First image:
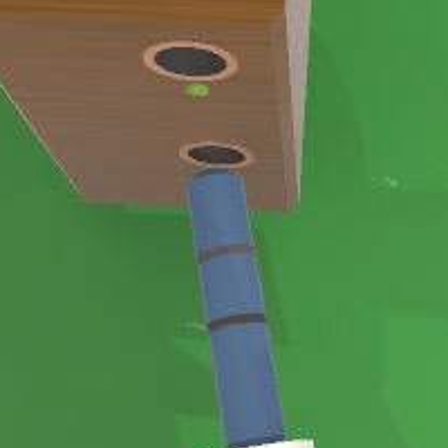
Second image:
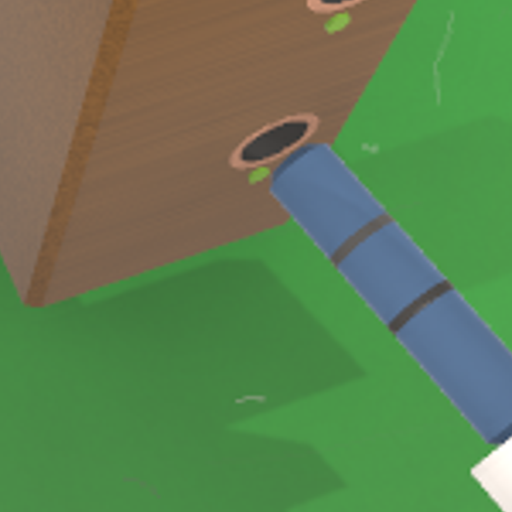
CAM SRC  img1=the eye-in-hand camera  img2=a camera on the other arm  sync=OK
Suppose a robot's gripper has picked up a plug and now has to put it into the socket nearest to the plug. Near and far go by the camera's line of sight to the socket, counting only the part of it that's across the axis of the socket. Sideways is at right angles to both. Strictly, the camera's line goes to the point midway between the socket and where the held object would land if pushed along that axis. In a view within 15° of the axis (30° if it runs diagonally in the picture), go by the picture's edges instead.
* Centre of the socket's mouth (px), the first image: (216, 155)
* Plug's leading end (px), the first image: (212, 175)
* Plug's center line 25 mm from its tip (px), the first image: (249, 401)
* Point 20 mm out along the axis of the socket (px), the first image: (201, 331)
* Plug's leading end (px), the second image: (292, 160)
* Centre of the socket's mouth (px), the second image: (274, 141)
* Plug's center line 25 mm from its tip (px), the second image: (485, 381)
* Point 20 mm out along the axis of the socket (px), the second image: (377, 335)
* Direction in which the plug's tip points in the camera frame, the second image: [-0.56, -0.76, 0.32]
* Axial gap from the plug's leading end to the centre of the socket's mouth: 2.9 mm
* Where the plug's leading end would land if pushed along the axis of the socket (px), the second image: (277, 133)
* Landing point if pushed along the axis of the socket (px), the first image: (214, 151)
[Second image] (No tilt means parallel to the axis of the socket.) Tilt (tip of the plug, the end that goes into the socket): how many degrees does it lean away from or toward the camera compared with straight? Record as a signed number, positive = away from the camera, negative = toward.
-6°
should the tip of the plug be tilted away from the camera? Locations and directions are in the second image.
yes
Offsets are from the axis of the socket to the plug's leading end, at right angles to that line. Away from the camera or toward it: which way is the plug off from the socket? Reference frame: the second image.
toward
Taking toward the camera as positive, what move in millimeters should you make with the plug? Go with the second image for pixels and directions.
-1.4 mm
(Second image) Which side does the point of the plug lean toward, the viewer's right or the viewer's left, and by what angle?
The viewer's left, 12°
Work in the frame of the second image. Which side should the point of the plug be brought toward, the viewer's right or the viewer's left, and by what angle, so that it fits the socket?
The viewer's right, 12°
